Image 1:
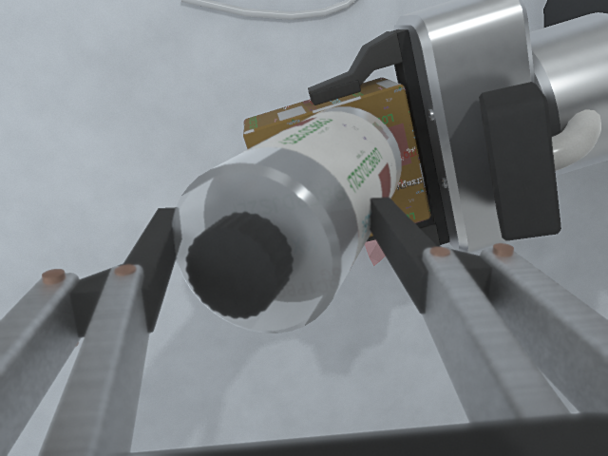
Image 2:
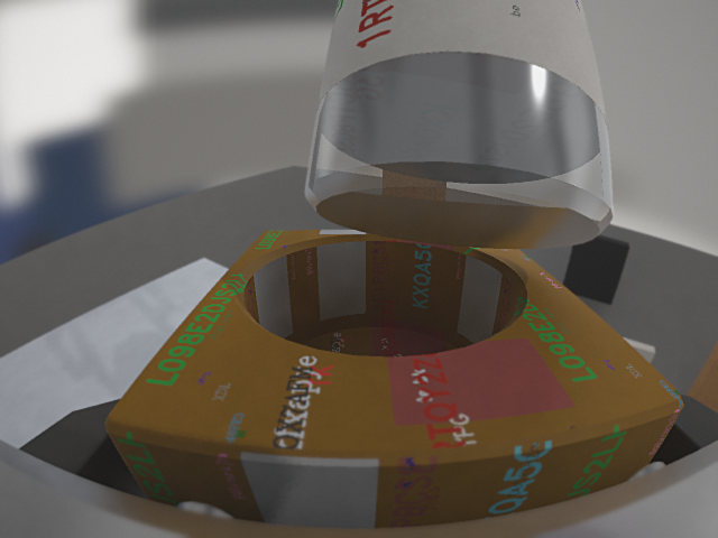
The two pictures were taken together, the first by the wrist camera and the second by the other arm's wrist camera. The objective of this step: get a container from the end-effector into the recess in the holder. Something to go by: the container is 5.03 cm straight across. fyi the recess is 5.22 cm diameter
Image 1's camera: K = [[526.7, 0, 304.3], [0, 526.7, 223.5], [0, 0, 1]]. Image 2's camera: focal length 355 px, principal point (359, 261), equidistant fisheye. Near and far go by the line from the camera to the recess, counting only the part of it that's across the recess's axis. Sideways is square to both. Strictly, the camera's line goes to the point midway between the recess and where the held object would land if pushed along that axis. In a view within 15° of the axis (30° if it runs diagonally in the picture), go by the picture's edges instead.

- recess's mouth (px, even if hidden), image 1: (332, 185)
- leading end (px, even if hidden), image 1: (345, 163)
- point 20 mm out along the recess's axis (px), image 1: (339, 198)
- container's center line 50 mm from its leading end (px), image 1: (311, 196)
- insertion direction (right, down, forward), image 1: [-0.10, -0.35, 0.93]
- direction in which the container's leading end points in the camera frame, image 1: [0.32, -0.34, 0.89]
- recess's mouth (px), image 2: (381, 272)
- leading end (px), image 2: (457, 228)
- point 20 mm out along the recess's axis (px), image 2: (383, 166)
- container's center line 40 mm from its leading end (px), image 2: (461, 35)
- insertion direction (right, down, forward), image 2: [0.00, 0.94, 0.34]
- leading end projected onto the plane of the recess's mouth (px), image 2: (451, 288)
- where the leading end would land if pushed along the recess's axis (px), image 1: (341, 157)

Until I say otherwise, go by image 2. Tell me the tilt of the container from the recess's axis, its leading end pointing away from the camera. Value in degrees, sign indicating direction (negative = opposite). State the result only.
-24

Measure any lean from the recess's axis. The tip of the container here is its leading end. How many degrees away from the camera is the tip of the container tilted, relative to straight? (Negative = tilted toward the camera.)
-24°

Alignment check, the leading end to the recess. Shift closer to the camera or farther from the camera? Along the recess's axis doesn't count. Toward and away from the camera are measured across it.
farther

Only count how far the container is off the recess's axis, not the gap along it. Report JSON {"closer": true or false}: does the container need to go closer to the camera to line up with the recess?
{"closer": false}

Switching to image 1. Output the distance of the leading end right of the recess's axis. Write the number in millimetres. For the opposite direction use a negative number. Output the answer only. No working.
10.5

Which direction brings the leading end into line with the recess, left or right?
left
